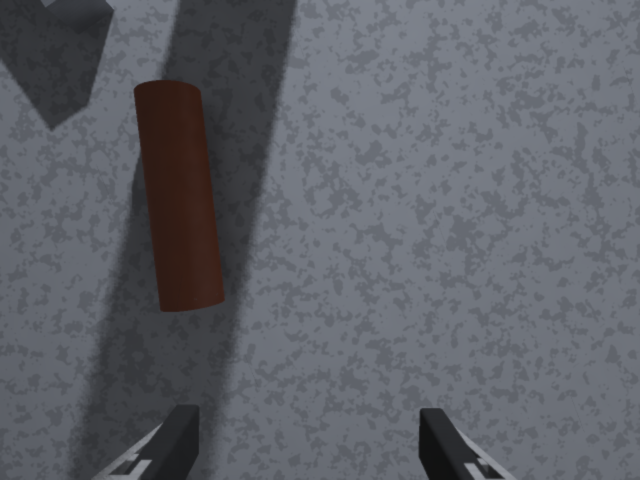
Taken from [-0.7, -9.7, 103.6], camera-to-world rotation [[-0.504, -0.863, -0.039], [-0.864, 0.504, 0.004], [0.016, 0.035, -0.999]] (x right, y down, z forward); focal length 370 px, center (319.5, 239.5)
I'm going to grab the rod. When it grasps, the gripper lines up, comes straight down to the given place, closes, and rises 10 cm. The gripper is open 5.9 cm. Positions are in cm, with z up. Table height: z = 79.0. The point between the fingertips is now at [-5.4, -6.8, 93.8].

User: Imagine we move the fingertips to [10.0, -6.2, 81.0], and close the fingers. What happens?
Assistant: It's held firmly, and lifts cleanly.

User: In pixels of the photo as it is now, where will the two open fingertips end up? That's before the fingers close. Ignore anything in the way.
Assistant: [125, 101] and [224, 104]
